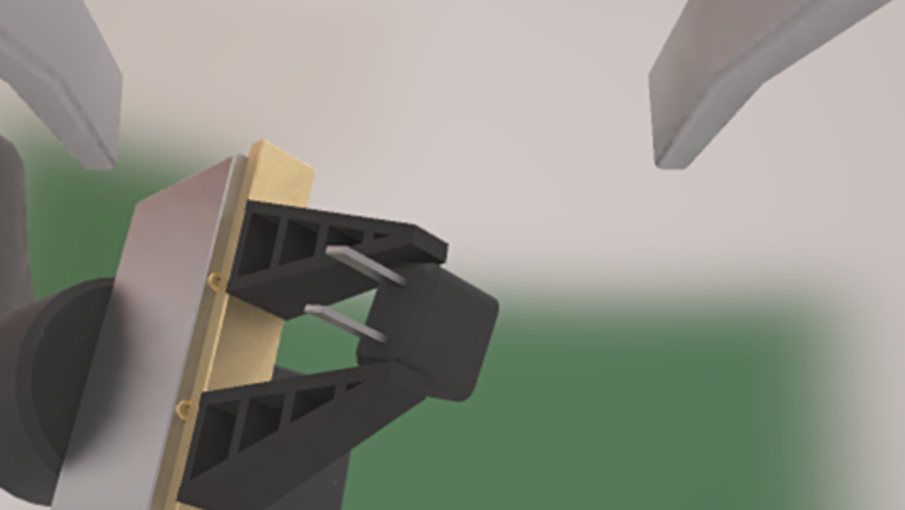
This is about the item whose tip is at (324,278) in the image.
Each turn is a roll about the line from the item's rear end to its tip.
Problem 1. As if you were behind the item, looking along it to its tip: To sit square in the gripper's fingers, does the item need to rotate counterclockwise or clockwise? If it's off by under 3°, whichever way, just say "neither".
Clockwise

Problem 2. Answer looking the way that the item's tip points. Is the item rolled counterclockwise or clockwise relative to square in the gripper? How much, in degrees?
Counterclockwise, 14°
